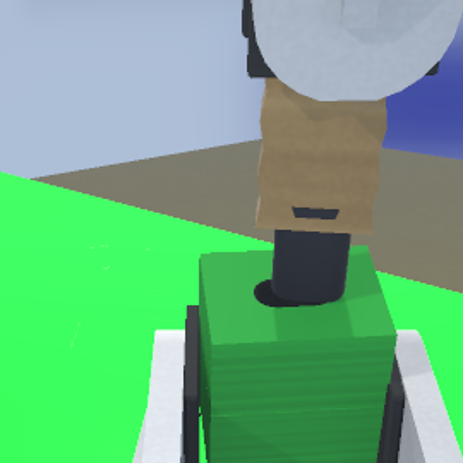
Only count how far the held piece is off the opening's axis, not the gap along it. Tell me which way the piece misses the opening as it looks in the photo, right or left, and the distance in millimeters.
Right, 2 millimeters
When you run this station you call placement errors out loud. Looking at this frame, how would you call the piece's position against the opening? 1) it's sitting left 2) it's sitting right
2
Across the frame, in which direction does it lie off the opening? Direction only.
right
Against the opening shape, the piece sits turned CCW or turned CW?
CW
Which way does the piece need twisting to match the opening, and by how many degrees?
Counterclockwise, 10°
